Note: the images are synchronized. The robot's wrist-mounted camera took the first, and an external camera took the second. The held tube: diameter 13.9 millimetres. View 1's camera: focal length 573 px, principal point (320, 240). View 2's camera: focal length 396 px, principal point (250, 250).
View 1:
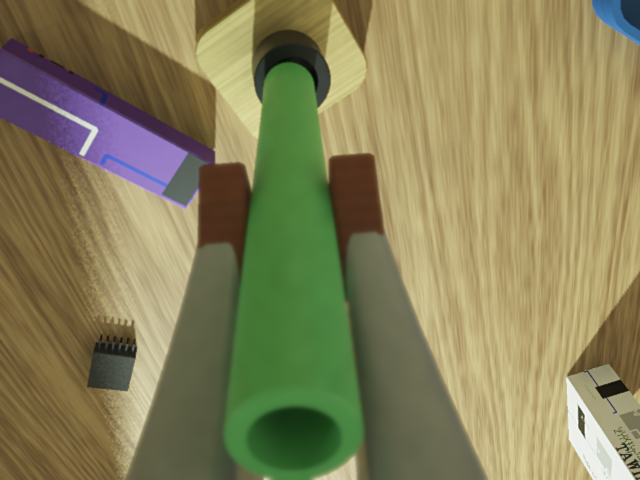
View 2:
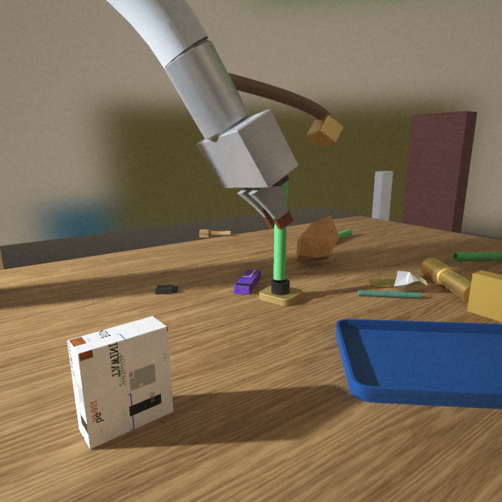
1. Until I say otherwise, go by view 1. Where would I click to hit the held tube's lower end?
(289, 88)

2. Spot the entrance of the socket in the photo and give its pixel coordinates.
(292, 82)

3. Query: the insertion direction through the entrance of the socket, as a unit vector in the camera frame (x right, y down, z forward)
[-0.15, -0.56, 0.81]

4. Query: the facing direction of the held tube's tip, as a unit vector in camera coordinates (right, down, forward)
[-0.05, -0.52, 0.85]

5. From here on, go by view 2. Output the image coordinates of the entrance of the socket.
(280, 281)

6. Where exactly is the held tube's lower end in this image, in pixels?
(279, 278)

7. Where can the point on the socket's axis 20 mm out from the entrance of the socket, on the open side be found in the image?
(280, 264)

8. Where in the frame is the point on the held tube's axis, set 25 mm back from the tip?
(279, 257)

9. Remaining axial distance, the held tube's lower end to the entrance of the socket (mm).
2 mm

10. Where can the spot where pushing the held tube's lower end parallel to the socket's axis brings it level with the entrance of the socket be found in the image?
(279, 280)

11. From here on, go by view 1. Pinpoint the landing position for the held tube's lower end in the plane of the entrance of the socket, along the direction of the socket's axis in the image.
(288, 85)

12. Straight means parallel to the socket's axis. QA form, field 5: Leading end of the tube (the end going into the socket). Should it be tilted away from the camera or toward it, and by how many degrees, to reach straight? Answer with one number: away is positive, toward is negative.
-5°

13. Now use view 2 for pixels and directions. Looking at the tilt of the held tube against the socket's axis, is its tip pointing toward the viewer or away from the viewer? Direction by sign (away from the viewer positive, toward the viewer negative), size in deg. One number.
-6

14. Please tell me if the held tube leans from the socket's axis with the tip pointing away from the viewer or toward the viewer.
Toward
